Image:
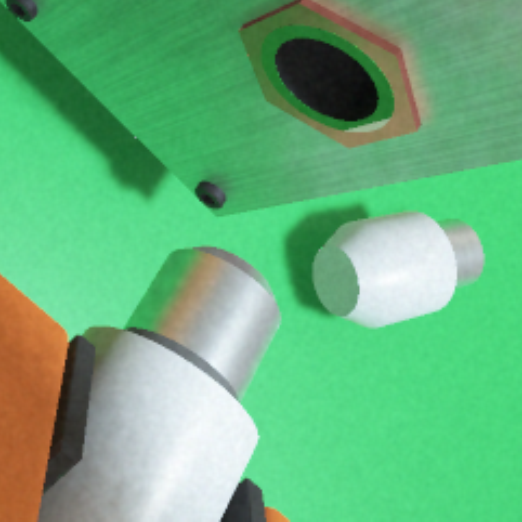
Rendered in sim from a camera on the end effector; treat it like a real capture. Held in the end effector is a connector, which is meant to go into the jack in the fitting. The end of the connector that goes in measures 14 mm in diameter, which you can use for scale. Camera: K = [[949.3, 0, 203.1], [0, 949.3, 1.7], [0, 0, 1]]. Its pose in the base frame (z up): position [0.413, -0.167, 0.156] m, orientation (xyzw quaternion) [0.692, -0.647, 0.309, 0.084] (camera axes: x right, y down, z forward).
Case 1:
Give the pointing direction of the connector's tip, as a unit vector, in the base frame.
[0.79, -0.61, -0.03]

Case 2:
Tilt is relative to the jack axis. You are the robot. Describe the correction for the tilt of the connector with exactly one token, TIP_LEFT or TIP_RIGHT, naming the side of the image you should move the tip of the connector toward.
TIP_RIGHT

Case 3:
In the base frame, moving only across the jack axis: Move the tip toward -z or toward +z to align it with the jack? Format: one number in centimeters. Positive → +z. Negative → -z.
0.00

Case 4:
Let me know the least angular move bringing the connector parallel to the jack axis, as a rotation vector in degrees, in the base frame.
[-1, -1, -1]

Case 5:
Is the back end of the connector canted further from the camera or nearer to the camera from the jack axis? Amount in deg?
1 degree nearer

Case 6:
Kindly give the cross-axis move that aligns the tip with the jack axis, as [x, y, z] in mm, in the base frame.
[1.9, 2.3, 0.0]

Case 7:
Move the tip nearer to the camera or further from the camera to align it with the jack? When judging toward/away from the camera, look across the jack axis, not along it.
nearer

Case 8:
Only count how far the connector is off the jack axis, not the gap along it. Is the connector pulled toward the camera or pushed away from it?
pushed
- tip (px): [231, 274]
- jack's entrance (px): [325, 80]
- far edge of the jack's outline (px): [309, 107]
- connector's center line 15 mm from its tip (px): [162, 397]
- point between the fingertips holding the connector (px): [115, 463]
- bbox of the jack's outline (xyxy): [275, 37, 378, 120]
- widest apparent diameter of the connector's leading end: 90 px
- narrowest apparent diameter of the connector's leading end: 37 px
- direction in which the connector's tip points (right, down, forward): [0.48, -0.65, 0.59]
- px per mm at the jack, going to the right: 8.0
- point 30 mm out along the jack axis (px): [203, 272]
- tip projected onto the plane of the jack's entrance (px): [340, 96]
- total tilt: 2 degrees
